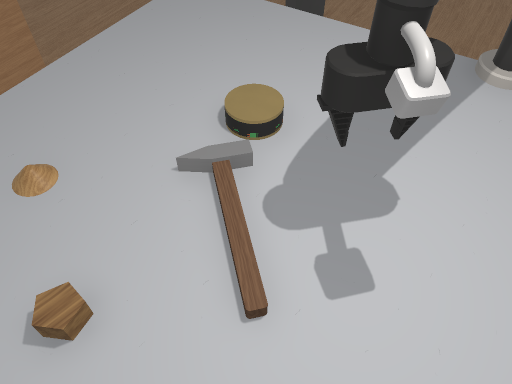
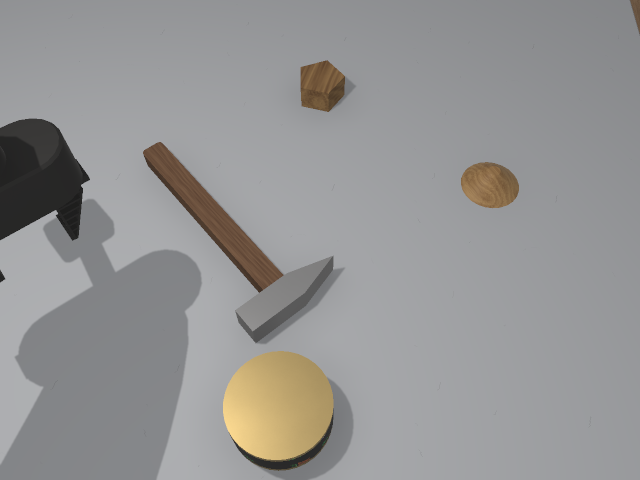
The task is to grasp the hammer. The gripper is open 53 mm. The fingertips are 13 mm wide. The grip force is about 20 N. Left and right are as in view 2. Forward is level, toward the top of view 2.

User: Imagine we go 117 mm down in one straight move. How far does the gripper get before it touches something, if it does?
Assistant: About 111 mm
